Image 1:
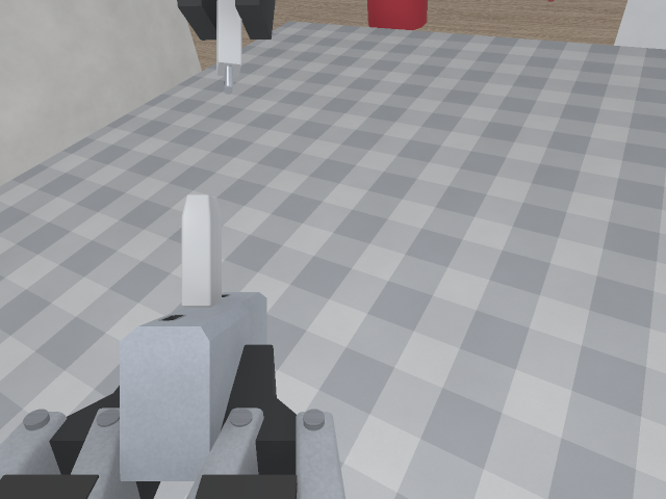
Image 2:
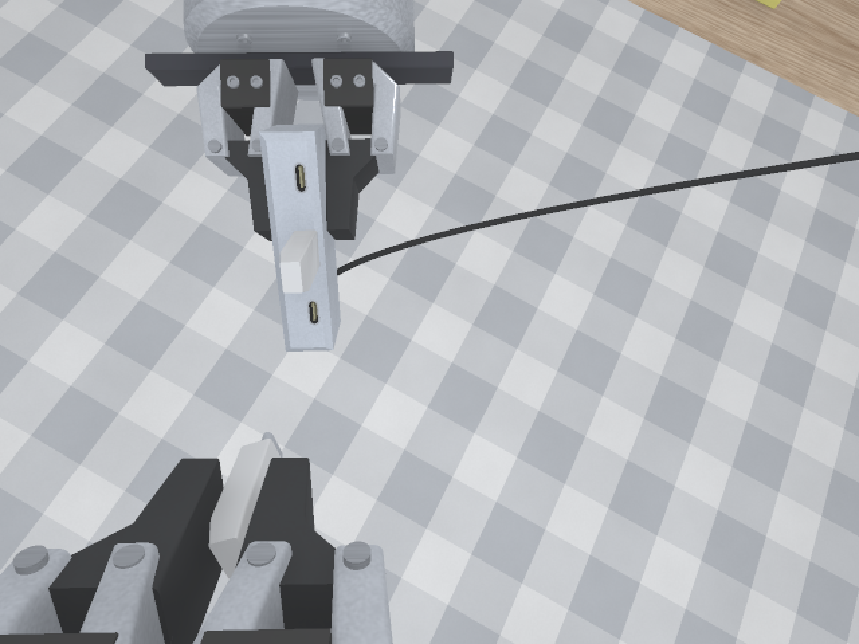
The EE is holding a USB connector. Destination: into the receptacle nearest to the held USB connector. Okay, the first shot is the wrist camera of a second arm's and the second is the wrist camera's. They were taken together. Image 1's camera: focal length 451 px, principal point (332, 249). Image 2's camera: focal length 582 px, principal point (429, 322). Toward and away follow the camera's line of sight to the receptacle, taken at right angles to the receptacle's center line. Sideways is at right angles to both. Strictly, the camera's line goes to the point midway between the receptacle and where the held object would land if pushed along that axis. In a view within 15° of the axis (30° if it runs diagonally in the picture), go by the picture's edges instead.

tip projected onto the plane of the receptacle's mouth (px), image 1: (228, 294)
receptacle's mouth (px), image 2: (313, 312)
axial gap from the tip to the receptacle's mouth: 7.00 cm
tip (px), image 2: (273, 444)
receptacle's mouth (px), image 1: (223, 296)
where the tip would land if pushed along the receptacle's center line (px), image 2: (313, 329)
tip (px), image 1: (228, 90)
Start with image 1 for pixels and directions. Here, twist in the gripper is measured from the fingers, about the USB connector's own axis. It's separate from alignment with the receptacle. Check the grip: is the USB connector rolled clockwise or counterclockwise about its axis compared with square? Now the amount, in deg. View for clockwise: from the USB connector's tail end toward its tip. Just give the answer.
counterclockwise, 19°
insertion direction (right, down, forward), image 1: [0.00, 1.00, 0.00]
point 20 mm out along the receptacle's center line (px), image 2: (304, 336)
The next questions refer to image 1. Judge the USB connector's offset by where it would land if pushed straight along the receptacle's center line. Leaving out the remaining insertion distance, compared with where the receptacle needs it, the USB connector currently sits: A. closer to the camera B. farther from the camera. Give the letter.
B
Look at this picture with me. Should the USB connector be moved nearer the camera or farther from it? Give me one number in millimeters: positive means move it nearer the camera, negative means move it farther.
+6.2 mm
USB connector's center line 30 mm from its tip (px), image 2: (242, 533)
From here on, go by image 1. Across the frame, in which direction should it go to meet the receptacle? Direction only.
left
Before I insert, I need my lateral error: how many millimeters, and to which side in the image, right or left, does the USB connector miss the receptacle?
1.9 mm, right
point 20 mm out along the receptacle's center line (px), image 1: (223, 235)
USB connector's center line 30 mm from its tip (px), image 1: (228, 3)
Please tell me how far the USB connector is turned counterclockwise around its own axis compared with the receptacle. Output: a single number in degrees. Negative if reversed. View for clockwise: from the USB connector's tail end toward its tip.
17
